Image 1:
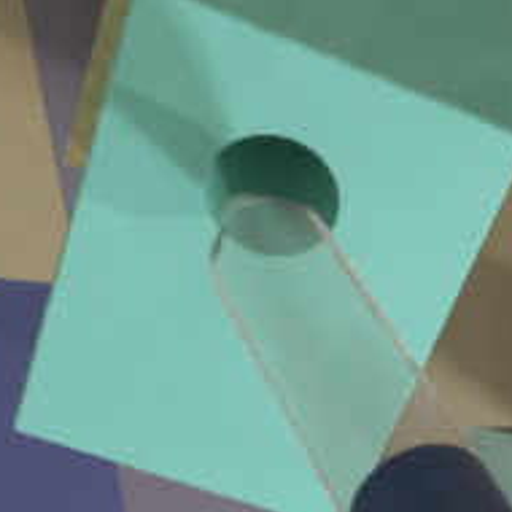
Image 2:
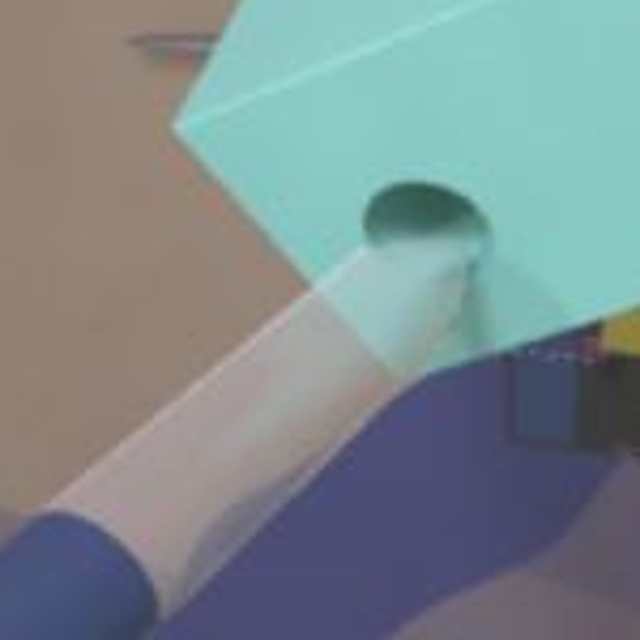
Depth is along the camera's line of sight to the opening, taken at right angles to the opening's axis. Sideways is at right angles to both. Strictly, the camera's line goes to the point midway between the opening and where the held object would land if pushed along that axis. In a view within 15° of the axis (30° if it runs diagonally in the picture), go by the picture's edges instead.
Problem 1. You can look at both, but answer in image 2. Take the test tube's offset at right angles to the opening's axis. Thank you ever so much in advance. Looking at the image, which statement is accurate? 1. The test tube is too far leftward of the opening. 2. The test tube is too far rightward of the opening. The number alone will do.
2
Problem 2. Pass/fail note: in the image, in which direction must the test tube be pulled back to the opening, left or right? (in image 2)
Left
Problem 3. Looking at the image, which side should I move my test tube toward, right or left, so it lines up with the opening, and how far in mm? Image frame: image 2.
Left, 3 mm
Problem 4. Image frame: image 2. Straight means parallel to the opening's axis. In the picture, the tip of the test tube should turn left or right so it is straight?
left
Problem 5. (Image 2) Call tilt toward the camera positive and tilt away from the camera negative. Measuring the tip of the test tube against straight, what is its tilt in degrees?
-4°
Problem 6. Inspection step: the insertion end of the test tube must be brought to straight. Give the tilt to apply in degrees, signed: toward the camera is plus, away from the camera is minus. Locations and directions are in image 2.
4°
